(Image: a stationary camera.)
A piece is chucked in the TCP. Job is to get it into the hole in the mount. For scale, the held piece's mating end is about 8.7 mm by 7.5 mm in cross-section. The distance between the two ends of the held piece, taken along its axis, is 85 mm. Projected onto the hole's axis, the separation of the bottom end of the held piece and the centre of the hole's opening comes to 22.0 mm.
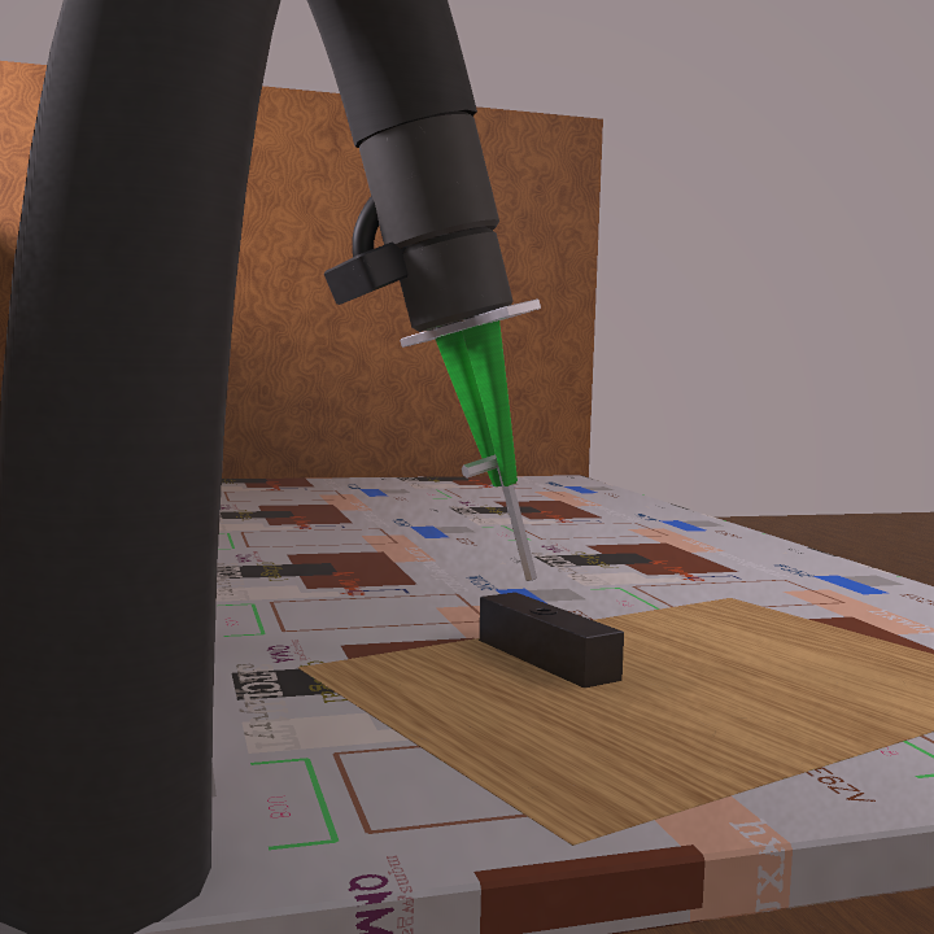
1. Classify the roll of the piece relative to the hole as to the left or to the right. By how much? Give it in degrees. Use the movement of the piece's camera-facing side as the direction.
Hard to tell from this view: probably between 6° left and 40° right. I'd look again from closer, or from another side.

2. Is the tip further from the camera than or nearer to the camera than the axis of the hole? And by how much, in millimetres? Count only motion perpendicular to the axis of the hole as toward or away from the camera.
Hard to tell from this view: somewhere between 17 mm nearer and 2 mm nearer. I'd look again from closer, or from another side.

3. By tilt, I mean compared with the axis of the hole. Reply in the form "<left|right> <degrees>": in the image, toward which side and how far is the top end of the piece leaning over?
left 16

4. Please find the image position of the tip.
(531, 579)

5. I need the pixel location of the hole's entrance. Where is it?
(543, 609)

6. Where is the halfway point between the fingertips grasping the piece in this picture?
(505, 485)

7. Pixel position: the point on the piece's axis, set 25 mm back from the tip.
(522, 542)

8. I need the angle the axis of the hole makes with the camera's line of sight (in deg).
76°

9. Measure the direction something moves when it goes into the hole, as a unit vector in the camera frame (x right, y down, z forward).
[-0.03, 0.99, 0.11]

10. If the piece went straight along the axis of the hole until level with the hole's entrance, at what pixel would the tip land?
(530, 612)

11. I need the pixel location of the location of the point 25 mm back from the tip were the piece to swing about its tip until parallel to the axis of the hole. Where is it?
(532, 541)
